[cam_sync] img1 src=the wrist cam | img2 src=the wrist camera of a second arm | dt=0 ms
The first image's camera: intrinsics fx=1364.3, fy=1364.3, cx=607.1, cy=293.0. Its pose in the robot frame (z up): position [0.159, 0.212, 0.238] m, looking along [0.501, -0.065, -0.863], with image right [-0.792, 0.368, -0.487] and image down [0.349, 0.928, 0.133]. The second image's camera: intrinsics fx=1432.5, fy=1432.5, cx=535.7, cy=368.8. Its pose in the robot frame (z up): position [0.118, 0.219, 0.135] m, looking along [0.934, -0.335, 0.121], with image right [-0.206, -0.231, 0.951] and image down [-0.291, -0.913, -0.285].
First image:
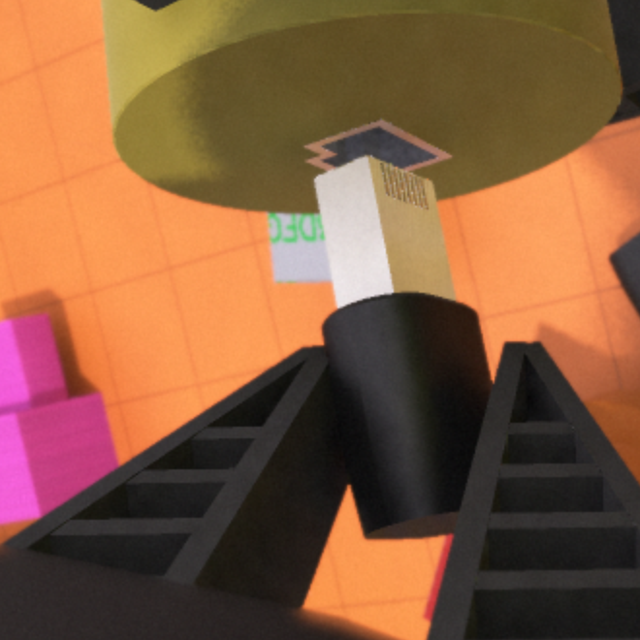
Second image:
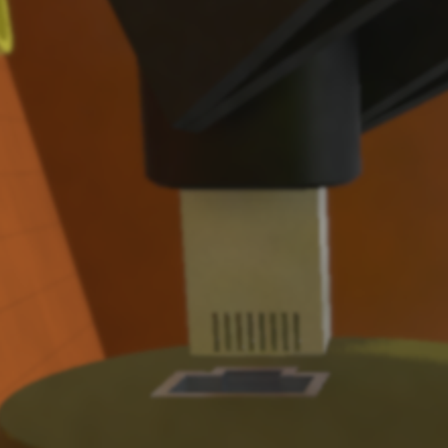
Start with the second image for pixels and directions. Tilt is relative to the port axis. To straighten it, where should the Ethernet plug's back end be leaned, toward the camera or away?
It should be leaned away from the camera.
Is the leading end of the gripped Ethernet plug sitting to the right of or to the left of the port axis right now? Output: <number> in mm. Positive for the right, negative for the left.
1.8
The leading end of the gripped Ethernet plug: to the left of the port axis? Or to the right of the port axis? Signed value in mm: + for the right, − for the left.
1.8
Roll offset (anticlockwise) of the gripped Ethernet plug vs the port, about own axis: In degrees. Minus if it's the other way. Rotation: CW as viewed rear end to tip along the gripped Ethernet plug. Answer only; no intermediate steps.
3
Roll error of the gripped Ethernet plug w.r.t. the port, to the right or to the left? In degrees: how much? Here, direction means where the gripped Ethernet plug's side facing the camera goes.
3° right
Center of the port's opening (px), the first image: (380, 151)
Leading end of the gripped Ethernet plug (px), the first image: (374, 178)
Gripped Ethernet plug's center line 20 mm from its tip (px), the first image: (410, 363)
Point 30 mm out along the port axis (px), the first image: (419, 433)
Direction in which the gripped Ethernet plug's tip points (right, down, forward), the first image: [-0.22, -0.94, 0.27]
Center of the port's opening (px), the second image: (243, 384)
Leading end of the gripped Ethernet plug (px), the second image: (262, 346)
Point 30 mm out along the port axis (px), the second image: (229, 43)
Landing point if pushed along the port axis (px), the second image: (263, 384)
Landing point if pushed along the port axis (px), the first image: (370, 147)
